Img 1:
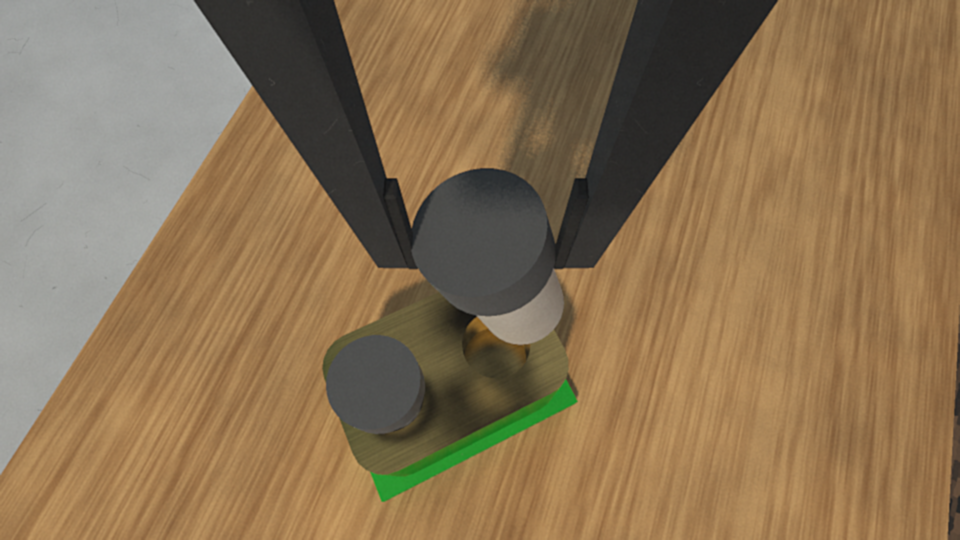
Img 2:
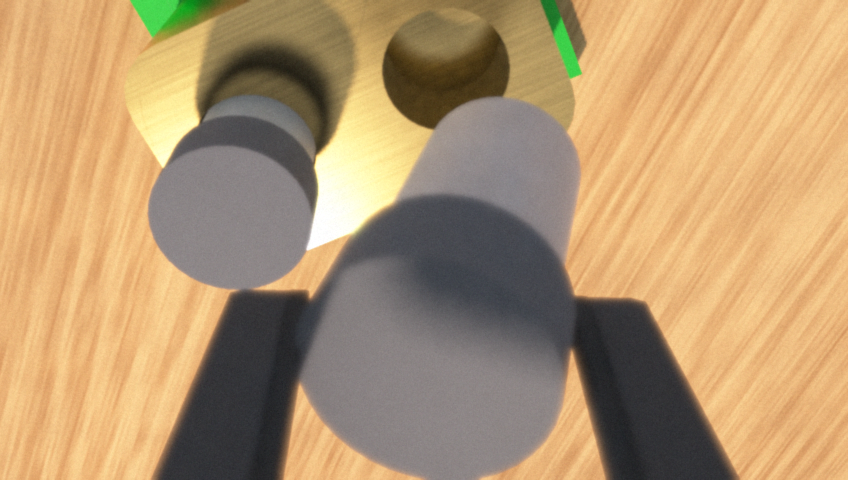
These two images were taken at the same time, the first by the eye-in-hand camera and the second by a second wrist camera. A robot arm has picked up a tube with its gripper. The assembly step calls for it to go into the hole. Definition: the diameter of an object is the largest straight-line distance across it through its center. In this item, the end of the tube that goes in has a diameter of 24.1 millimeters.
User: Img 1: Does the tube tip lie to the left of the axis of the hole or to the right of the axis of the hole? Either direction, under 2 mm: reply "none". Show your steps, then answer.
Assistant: Tip at (522, 304), hole at (496, 344)
Gap along the axis ≈ 46.2 mm
Pushed straight in, it lands at (514, 342)
Its miss has a component of 18.7 px to the right
Scale that way ≈ 2.71 px/mm
Offset = 18.7 / 2.71 = 6.9 mm
So: right

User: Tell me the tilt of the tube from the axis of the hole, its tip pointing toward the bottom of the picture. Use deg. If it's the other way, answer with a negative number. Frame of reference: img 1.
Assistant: 0

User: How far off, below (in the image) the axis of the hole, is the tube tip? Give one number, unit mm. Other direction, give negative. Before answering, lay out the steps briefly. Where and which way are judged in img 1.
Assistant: Tip at (522, 304), hole at (496, 344)
Gap along the axis ≈ 46.2 mm
Pushed straight in, it lands at (514, 342)
Its miss has a component of 1.2 px toward the top of the picture
Scale that way ≈ 2.65 px/mm
Offset = 1.2 / 2.65 = 0.5 mm
So: -0.5

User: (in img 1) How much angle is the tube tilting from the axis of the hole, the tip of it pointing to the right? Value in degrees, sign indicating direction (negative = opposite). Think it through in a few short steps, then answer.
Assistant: Tip at (522, 304)
50 mm back along its center line: (480, 235)
If it were straight, that would be at (537, 230)
The difference has a component of 57.2 px to the left
At about 4.8 px/mm, that's 57.2 / 4.8 = 11.9 mm
Its tail end leans asin(11.9 / 50) = 14° that way, so its tip points to the right
So: 14
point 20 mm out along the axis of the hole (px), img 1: (497, 329)
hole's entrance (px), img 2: (446, 71)
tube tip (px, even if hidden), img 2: (502, 169)
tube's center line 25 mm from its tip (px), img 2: (473, 248)
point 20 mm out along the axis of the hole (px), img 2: (450, 108)
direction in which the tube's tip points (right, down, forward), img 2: [0.21, -0.47, 0.85]
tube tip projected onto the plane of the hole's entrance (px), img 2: (481, 70)
